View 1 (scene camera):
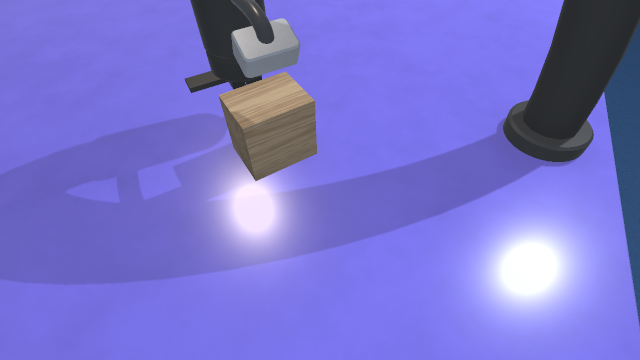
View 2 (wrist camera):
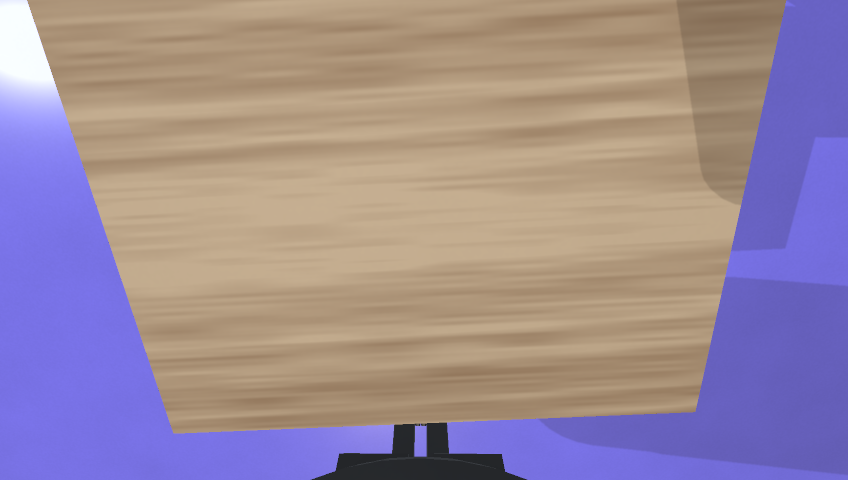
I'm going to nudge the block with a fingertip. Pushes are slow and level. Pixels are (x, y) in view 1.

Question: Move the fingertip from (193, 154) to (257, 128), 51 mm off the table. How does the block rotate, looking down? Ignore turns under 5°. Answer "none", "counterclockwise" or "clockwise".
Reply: counterclockwise
